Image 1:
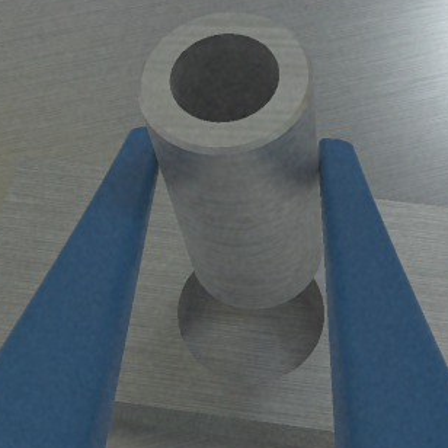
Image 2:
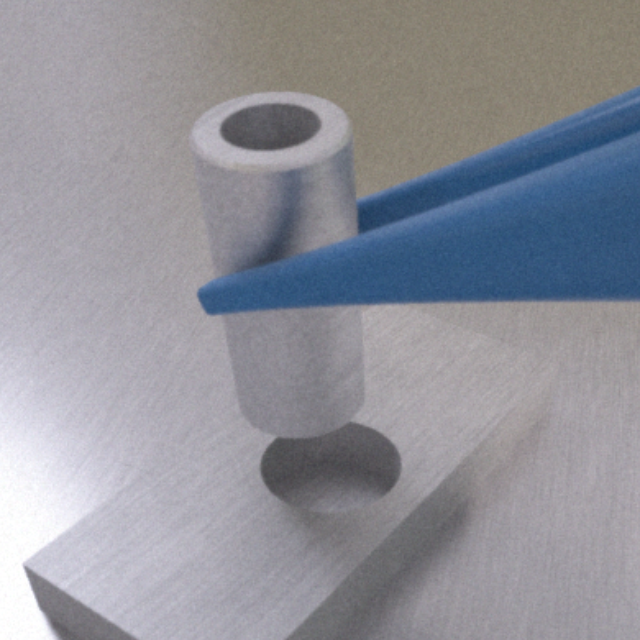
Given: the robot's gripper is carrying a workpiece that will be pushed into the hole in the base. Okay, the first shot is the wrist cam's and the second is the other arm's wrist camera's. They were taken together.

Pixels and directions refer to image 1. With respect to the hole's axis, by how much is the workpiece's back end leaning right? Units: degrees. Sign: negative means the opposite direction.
-5
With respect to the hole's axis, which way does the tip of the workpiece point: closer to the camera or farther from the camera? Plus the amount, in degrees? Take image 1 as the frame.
0°
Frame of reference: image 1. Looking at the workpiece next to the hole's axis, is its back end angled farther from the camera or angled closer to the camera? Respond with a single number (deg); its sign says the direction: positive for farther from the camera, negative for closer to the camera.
0
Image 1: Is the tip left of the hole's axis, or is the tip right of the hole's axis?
Right
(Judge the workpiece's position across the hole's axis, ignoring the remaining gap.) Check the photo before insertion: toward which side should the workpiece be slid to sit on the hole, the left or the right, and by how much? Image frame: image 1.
The left, 0.9 mm
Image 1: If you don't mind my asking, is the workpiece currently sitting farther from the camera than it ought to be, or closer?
farther
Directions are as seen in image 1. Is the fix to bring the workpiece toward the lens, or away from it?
Toward the lens, 7.3 mm.
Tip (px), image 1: (256, 247)
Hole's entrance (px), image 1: (251, 311)
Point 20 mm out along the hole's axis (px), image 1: (251, 270)
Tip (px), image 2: (301, 394)
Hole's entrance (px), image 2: (331, 463)
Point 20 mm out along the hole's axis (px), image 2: (328, 390)
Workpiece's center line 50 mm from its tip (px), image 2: (276, 172)
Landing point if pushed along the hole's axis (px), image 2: (305, 451)
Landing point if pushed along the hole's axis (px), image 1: (255, 280)
